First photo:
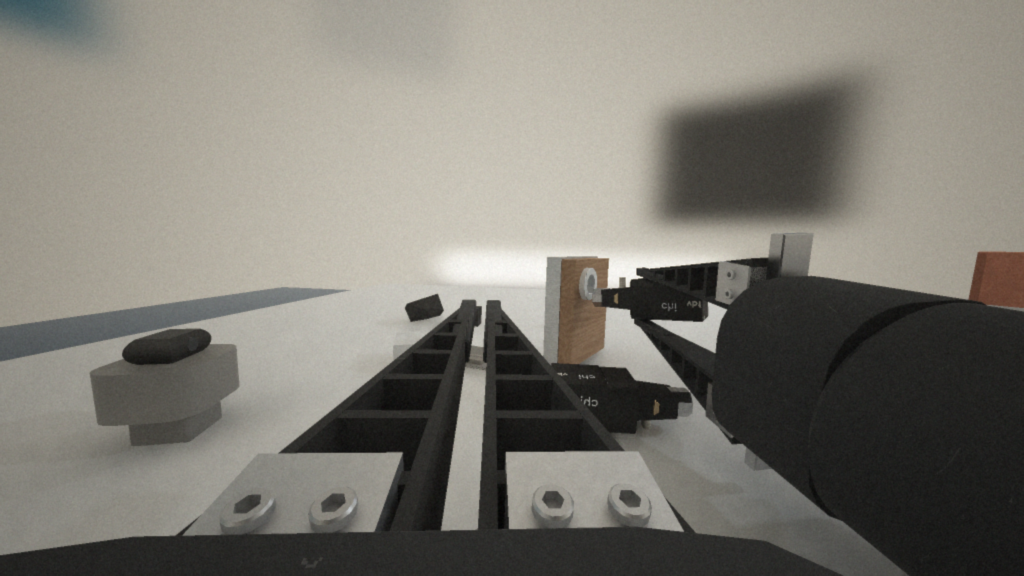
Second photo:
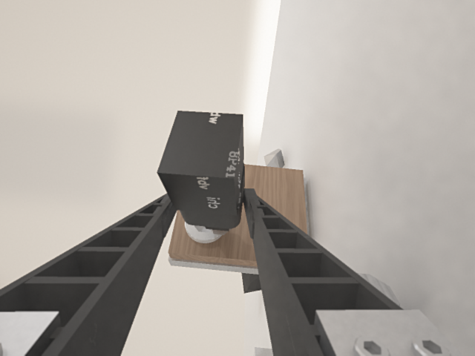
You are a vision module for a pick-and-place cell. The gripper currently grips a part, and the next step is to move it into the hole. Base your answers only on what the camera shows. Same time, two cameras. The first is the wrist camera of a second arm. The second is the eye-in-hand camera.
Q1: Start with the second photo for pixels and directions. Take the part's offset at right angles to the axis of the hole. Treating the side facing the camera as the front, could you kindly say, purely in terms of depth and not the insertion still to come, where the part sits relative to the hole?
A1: In front of it
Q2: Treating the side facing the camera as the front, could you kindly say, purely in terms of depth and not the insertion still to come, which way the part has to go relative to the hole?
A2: Toward the back
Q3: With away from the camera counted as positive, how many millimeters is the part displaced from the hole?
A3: -5.0 mm
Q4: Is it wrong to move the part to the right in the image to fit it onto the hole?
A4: Yes
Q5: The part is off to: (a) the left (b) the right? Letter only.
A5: b
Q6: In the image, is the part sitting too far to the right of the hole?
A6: Yes
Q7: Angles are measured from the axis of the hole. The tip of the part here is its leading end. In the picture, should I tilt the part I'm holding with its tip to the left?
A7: Yes
